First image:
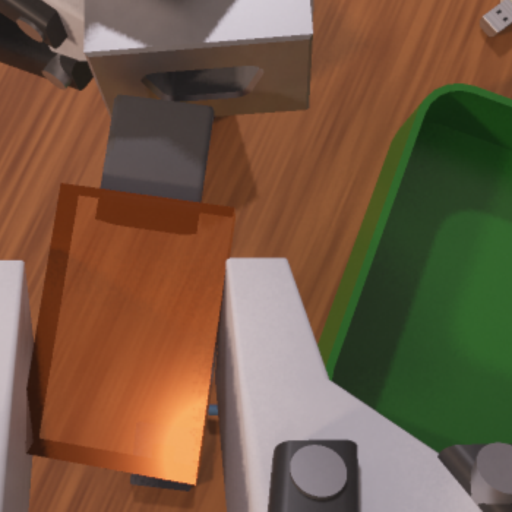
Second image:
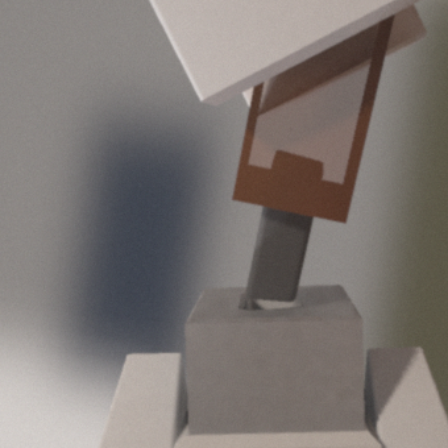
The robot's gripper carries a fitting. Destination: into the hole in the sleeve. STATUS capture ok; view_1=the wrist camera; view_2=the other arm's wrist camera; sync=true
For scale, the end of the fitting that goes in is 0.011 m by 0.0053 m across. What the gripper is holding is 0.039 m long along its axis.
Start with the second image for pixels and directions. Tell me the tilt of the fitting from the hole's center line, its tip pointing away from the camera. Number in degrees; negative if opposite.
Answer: 11.7

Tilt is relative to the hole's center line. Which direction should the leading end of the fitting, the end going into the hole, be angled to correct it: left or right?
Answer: right

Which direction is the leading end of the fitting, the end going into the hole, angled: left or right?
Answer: left

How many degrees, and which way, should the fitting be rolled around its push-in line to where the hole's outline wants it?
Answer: 2.6° counterclockwise.

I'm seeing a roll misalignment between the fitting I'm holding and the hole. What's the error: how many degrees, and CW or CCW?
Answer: 2.6° CW

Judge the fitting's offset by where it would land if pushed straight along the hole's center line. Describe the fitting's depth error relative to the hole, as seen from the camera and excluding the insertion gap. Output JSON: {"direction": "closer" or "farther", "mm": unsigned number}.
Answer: {"direction": "closer", "mm": 4.2}

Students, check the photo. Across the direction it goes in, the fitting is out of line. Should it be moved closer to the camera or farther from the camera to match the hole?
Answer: Farther

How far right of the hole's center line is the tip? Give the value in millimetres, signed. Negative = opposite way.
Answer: -0.1

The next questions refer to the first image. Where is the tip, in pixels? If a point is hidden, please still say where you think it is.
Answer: (166, 104)

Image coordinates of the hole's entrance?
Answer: (203, 85)

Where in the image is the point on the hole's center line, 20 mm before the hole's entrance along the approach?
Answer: (211, 258)

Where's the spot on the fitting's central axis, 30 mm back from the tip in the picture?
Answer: (124, 377)

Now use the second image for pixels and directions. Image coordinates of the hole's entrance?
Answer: (273, 300)

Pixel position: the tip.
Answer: (272, 286)

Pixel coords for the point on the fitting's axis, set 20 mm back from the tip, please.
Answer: (310, 104)

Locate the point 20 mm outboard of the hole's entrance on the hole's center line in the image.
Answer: (269, 122)

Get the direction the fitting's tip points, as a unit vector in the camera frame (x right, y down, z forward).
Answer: [-0.19, 0.94, 0.30]

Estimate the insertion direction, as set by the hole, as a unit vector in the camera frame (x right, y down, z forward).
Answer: [0.02, 0.99, 0.10]

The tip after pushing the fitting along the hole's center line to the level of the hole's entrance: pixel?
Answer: (272, 305)

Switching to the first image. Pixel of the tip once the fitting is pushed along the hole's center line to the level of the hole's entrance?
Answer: (165, 87)

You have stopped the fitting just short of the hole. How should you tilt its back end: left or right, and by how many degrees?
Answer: Right, 10.3°

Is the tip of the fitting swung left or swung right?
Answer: It's swung right.

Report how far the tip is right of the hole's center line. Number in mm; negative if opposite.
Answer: -4.2
